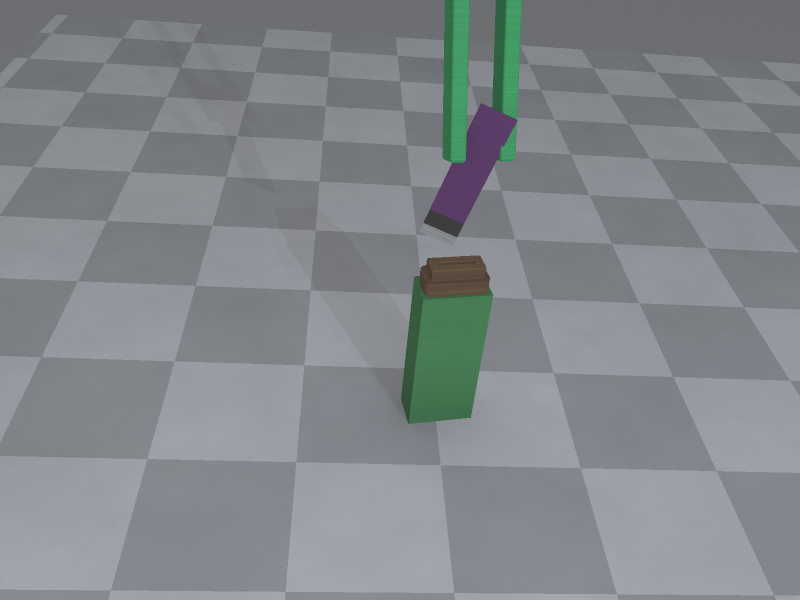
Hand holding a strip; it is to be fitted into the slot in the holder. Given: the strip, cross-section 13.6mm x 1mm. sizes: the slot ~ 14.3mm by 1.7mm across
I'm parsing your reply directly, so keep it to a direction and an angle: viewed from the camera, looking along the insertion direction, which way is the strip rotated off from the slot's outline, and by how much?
clockwise 22.0°
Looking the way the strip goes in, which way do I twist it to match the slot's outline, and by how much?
Counterclockwise, 22.0°
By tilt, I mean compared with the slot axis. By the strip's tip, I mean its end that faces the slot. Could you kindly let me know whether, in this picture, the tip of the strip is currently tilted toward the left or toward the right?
The tip is tilted toward the left.
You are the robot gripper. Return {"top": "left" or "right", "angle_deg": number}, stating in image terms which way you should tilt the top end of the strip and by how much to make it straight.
{"top": "left", "angle_deg": 16.9}
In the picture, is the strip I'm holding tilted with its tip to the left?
Yes
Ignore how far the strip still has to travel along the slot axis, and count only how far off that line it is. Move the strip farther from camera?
Yes
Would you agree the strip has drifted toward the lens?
Yes
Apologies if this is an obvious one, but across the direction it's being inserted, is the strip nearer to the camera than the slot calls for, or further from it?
nearer
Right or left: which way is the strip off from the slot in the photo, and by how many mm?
Left, 8.9 mm
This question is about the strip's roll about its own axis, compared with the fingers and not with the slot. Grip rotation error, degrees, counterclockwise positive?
-22.6°
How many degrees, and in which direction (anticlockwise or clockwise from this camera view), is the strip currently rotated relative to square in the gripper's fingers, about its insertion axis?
22.6°, clockwise
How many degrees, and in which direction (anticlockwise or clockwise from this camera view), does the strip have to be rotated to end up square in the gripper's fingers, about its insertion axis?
22.6°, anticlockwise
